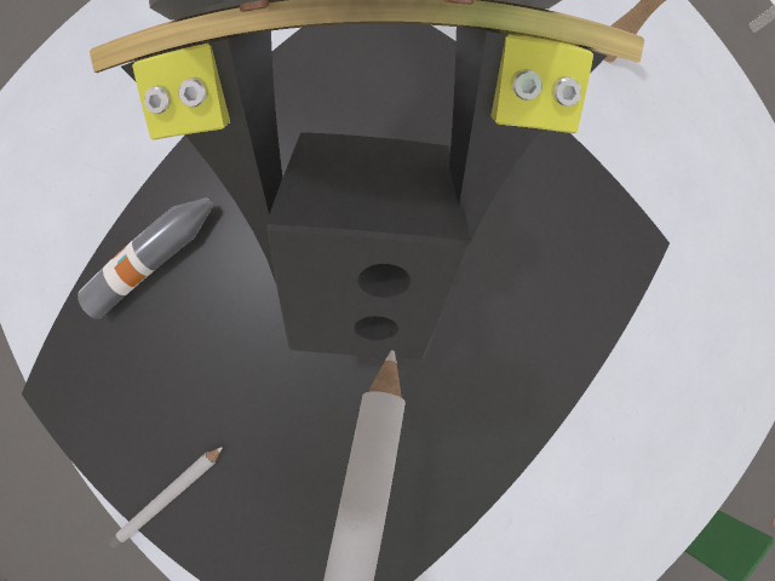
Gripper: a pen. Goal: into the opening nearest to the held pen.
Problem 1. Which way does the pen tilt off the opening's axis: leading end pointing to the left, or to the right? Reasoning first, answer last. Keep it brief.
Leading end at (392, 351)
30 mm back along its center line: (363, 506)
If it were straight, that would be at (392, 508)
The difference has a component of 28.8 px to the left
At about 6.08 px/mm, that's 28.8 / 6.08 = 4.7 mm
Its back end leans asin(4.7 / 30) = 9° that way, so its leading end points to the right
=> Right
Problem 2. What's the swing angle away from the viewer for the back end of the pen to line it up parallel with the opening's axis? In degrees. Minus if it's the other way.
-3
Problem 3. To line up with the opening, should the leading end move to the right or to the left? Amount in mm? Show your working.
Leading end at (392, 351), opening at (384, 281)
Gap along the axis ≈ 17.9 mm
Pushed straight in, it lands at (392, 280)
Its miss has a component of 8.2 px to the right
Scale that way ≈ 4.47 px/mm
Offset = 8.2 / 4.47 = 1.8 mm
=> Left, 1.8 mm
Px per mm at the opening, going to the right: 4.5
